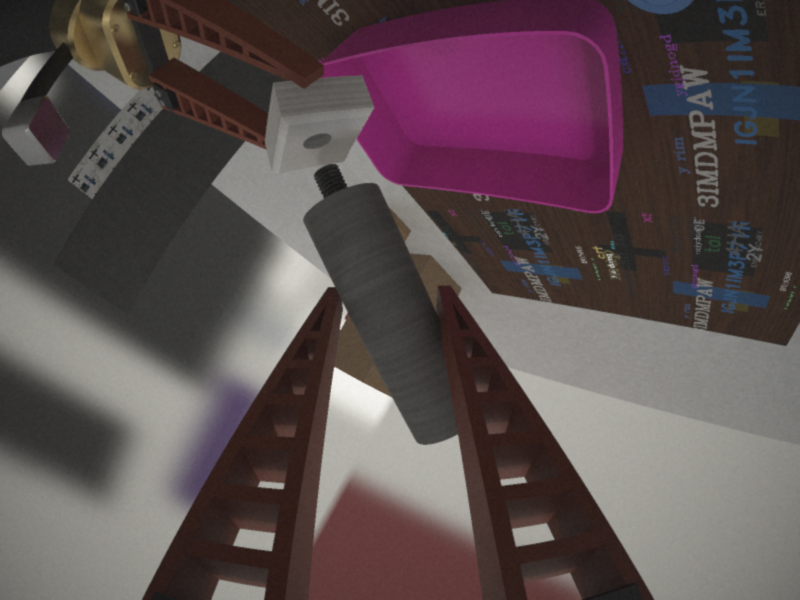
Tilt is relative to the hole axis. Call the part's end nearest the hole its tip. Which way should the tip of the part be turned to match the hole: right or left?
Right
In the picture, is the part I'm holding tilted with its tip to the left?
Yes
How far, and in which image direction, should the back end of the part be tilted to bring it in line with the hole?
7° to the left
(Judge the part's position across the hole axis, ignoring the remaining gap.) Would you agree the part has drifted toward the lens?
No
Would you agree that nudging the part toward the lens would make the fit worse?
No
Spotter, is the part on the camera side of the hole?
No
